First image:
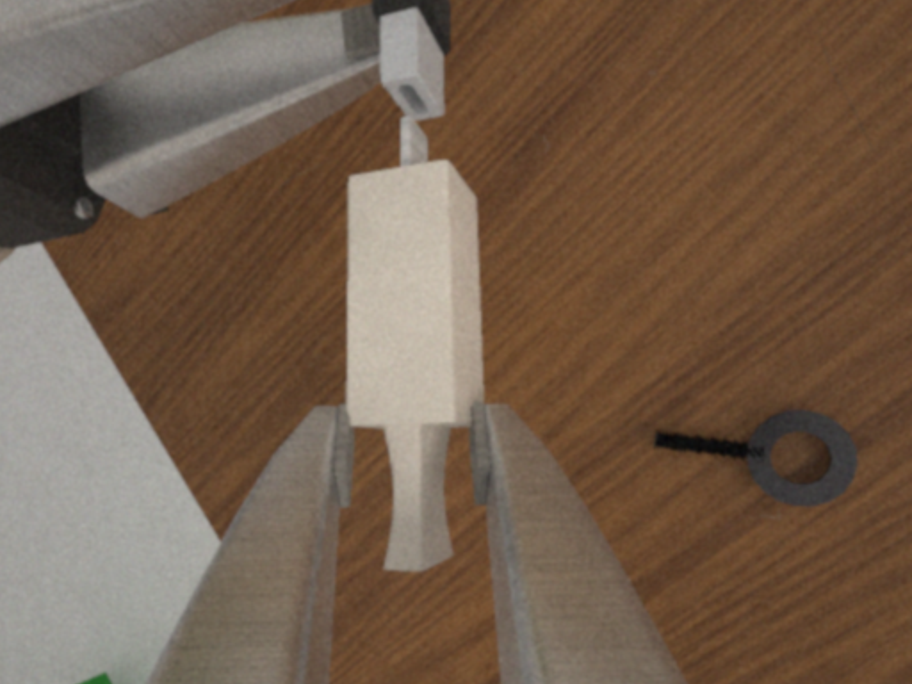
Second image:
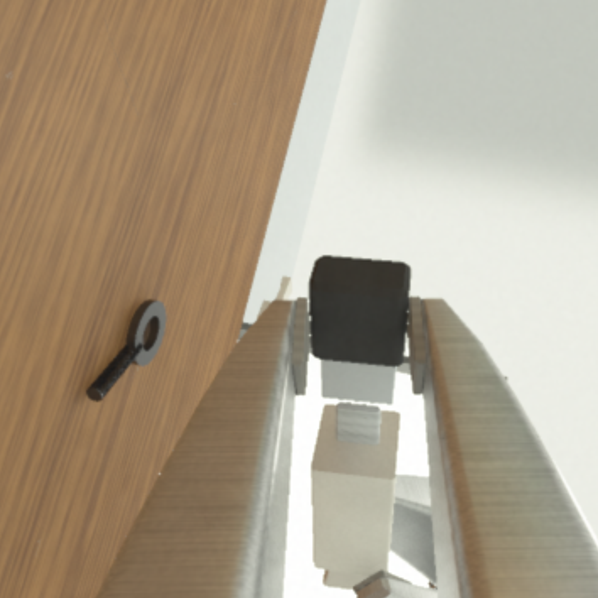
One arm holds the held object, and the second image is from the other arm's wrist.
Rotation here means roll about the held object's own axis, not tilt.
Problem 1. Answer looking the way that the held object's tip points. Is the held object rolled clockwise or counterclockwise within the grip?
Counterclockwise
